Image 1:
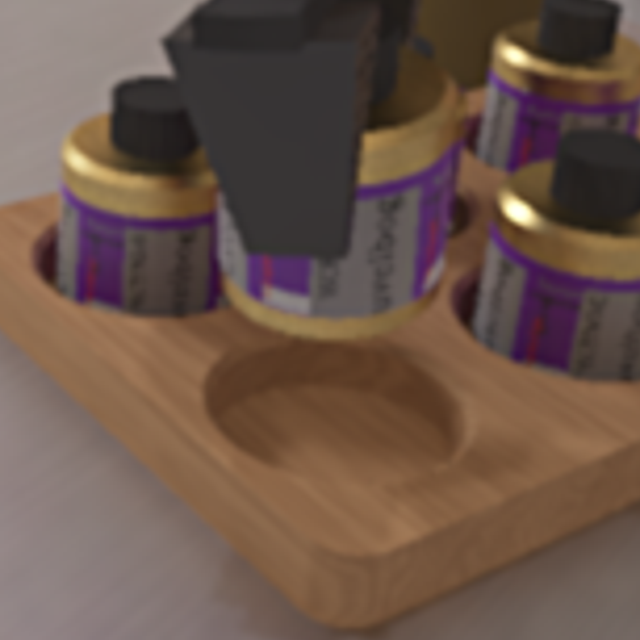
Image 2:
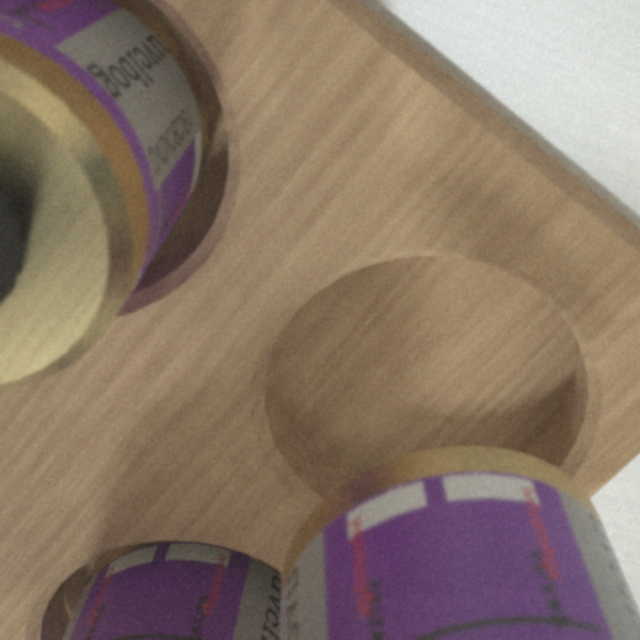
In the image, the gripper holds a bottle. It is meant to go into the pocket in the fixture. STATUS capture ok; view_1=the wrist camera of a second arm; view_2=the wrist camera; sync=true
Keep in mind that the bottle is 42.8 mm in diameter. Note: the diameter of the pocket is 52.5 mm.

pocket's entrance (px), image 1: [339, 401]
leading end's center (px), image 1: [330, 280]
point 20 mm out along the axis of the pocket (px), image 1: [349, 317]
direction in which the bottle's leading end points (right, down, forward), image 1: [0.03, 0.83, 0.56]
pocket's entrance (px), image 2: [427, 408]
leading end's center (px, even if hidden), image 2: [444, 562]
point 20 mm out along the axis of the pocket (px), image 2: [429, 493]
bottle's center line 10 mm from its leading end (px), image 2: [456, 625]
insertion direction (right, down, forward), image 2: [-0.04, -0.40, 0.91]
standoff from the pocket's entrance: 28 mm
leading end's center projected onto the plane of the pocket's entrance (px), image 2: [438, 432]
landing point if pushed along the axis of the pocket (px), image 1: [315, 401]
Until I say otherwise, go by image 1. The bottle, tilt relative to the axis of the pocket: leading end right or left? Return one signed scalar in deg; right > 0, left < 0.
4
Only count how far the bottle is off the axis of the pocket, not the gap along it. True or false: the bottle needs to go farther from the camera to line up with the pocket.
True
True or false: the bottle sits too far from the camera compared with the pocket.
False
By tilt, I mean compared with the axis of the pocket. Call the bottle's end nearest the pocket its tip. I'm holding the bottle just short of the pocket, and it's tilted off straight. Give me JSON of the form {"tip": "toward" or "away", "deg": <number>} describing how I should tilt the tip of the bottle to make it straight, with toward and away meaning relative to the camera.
{"tip": "toward", "deg": 7}
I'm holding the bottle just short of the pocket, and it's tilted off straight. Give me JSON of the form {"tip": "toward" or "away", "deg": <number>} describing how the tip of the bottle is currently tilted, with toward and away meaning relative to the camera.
{"tip": "away", "deg": 7}
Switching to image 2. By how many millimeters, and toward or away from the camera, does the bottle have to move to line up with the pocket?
5 mm toward the camera.
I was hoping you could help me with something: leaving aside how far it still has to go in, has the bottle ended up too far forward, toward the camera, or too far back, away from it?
back
